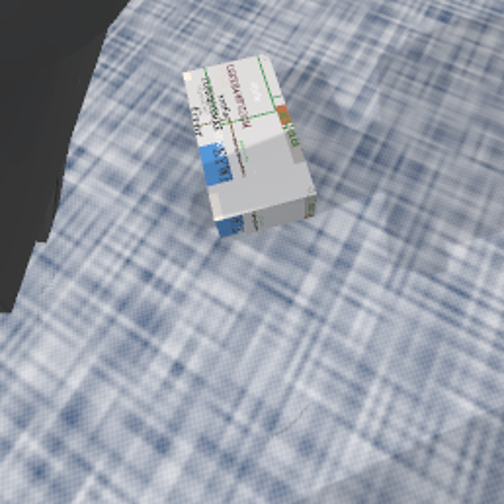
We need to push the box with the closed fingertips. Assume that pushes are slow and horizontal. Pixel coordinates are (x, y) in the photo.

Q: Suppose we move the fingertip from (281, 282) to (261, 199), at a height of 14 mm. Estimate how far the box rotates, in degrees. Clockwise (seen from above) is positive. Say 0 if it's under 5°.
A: 0
